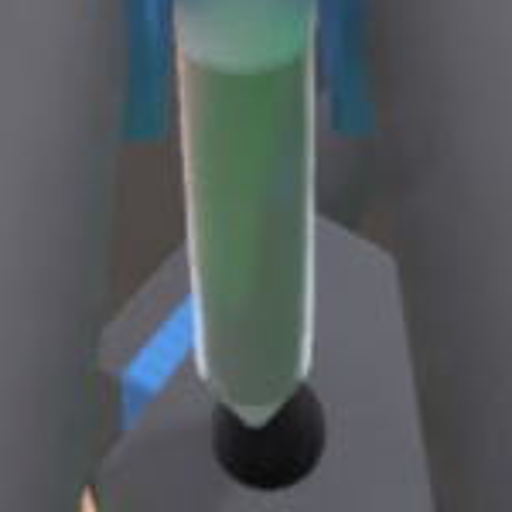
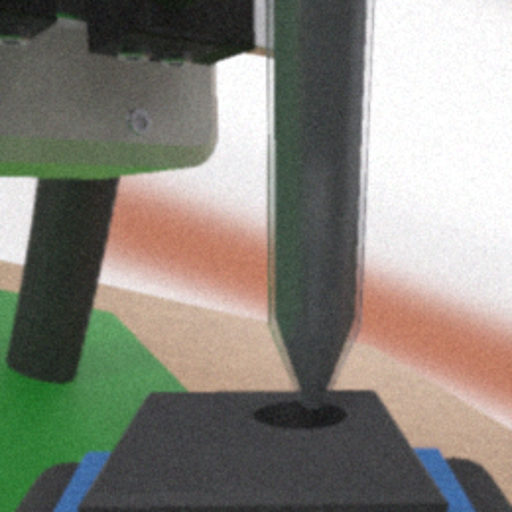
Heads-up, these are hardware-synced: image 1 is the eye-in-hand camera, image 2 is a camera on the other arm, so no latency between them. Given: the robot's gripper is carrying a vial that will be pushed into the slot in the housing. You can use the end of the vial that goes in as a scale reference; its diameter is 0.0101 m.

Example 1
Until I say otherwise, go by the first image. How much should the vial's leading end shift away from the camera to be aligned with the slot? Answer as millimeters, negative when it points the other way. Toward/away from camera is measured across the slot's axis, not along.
-0.9
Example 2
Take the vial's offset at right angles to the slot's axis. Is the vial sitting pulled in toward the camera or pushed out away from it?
Pushed out away from the camera, 0.9 mm.
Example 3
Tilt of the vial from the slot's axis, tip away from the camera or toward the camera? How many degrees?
0°
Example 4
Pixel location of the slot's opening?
(268, 427)
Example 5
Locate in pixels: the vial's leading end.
(255, 411)
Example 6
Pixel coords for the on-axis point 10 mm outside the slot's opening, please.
(266, 357)
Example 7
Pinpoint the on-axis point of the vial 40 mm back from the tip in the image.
(246, 85)
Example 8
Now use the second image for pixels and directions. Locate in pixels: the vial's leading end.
(313, 406)
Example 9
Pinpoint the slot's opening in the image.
(300, 414)
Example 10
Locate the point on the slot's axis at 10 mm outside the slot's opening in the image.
(301, 325)
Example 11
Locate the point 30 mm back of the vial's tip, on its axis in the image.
(318, 107)
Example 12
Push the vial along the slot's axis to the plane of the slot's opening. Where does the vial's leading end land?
(313, 414)
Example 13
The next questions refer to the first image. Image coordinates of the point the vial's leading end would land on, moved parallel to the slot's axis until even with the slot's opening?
(255, 418)
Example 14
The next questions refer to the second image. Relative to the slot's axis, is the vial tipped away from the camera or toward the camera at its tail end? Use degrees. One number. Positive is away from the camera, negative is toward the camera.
0
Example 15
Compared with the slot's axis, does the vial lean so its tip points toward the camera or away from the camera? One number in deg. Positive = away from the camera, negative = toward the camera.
0
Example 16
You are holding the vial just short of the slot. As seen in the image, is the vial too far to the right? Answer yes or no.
Yes
